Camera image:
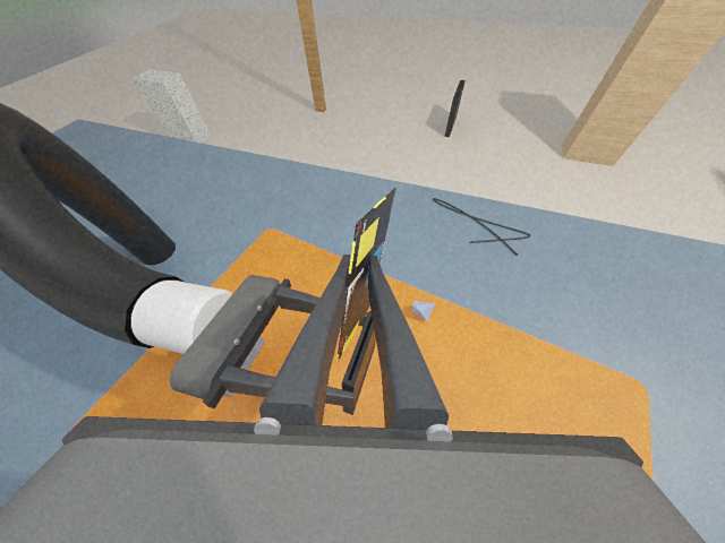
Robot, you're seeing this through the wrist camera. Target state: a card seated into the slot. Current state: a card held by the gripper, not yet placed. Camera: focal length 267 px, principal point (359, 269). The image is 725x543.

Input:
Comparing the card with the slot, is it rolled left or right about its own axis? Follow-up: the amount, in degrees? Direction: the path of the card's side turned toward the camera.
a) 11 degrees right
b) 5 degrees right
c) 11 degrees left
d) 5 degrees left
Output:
d

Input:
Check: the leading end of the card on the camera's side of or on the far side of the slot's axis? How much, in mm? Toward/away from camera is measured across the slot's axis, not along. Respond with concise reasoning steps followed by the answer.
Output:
Leading end at (355, 330), slot at (362, 343)
Gap along the axis ≈ 24.8 mm
Pushed straight in, it lands at (355, 349)
Its miss has a component of 6.4 px towards the camera
Scale that way ≈ 1.27 px/mm
Offset = 6.4 / 1.27 = 5.0 mm
Final answer: 5.0 mm to the camera's side

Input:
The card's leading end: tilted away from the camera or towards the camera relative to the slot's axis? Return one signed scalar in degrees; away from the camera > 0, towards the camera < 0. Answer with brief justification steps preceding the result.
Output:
If it were straight, the card would be seen about 33° from end-on
It's seen about 42° from end-on
Its rear end leans 42 - 33 = 9° away from the camera, so its leading end points towards the camera
Final answer: -9

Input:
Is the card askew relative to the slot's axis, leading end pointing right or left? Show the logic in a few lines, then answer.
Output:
Leading end at (355, 330)
50 mm back along its center line: (367, 266)
If it were straight, that would be at (357, 275)
The difference has a component of 10.0 px right
At about 1.92 px/mm, that's 10.0 / 1.92 = 5.2 mm
Its rear end leans asin(5.2 / 50) = 6° that way, so its leading end points left
Final answer: left

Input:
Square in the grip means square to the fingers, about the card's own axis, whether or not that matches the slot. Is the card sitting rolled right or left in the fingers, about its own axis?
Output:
left
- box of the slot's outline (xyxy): [347, 313, 374, 380]
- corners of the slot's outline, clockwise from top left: (371, 313), (374, 314), (351, 380), (347, 379)
